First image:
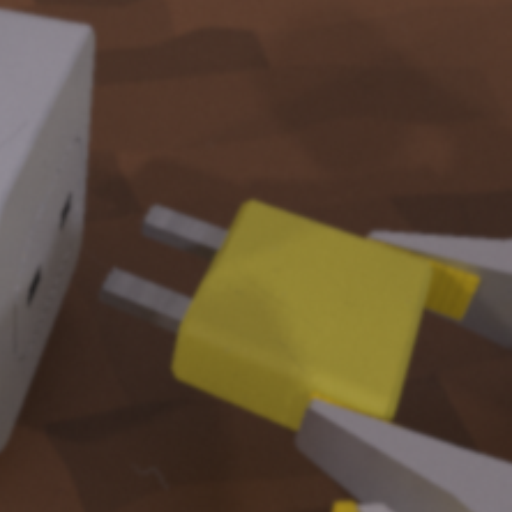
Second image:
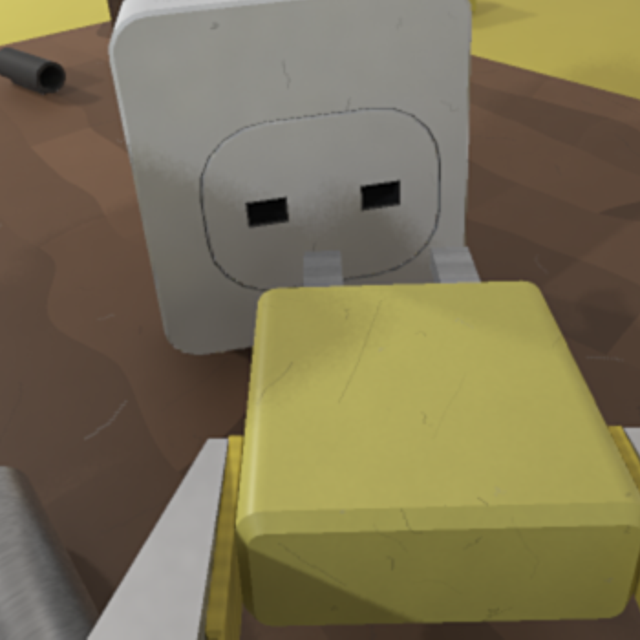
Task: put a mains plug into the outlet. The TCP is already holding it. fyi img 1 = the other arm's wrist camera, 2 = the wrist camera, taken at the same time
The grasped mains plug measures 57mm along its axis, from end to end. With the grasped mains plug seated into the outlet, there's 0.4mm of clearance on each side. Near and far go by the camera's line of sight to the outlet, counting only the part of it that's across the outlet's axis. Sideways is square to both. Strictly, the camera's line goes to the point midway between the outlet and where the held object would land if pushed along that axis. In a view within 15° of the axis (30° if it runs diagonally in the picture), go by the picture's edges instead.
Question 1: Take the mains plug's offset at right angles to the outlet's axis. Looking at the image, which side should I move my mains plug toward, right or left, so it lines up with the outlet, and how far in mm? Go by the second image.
Left, 6 mm

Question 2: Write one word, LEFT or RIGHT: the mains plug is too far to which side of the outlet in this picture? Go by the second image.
RIGHT

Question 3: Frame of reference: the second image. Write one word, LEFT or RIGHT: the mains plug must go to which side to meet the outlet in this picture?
LEFT

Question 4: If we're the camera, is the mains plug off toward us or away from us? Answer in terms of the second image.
away from us

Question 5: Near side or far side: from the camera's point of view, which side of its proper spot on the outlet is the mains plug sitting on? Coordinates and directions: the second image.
Far side

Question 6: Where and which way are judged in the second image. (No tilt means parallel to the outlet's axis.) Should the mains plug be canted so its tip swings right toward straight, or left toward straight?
Left

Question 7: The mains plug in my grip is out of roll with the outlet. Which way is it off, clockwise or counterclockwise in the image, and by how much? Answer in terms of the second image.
Clockwise, by 2°.

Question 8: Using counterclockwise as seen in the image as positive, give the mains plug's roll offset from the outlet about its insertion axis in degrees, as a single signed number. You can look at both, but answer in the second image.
-2

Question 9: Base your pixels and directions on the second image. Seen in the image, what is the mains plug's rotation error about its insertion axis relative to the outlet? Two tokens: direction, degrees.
clockwise 2
